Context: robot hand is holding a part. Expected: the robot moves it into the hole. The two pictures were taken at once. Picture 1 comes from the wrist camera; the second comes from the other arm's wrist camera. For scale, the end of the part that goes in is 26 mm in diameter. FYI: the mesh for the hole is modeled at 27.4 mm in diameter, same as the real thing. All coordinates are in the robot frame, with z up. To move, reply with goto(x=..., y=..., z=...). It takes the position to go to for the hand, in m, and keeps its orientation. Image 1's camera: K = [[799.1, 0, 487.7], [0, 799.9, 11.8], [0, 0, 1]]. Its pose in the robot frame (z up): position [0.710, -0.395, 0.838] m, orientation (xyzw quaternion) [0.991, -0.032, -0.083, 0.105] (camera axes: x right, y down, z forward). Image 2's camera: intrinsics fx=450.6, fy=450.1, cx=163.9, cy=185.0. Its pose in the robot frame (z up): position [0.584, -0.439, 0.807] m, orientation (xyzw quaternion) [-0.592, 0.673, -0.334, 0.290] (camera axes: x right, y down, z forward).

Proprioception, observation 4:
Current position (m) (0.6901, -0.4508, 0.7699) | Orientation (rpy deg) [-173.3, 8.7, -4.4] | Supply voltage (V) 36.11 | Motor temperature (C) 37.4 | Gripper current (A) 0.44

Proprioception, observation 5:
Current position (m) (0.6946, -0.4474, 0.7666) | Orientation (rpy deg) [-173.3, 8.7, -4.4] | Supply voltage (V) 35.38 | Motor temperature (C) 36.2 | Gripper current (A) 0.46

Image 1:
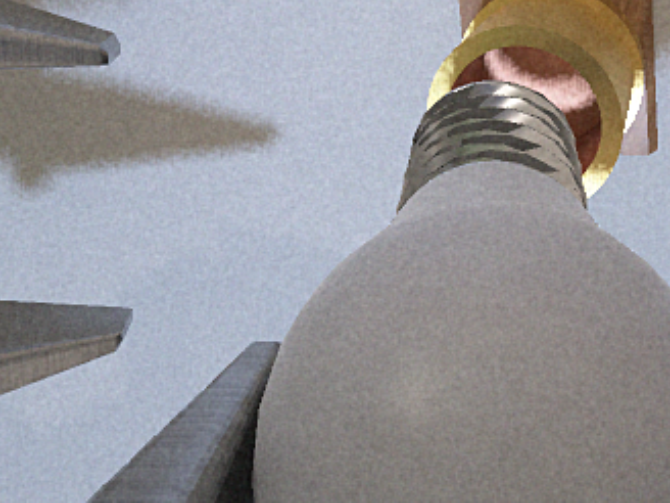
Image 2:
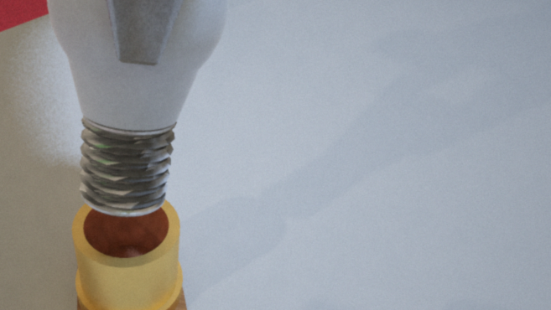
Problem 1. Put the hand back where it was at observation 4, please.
goto(x=0.6901, y=-0.4508, z=0.7699)
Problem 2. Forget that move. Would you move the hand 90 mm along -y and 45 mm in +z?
goto(x=0.6946, y=-0.5374, z=0.8116)
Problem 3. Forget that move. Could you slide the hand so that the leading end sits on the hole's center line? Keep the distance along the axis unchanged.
goto(x=0.6963, y=-0.4478, z=0.7667)
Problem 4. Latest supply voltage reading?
35.38 V
